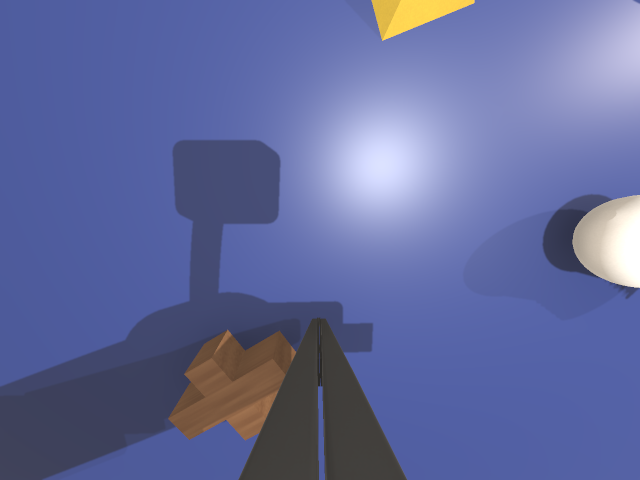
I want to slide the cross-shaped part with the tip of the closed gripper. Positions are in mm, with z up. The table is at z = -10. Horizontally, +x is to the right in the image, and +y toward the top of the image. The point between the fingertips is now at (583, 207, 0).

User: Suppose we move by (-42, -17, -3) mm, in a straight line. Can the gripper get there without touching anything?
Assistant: No.

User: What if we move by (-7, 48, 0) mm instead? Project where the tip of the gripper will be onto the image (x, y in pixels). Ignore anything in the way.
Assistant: (306, 252)

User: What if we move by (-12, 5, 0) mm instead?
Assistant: (298, 322)
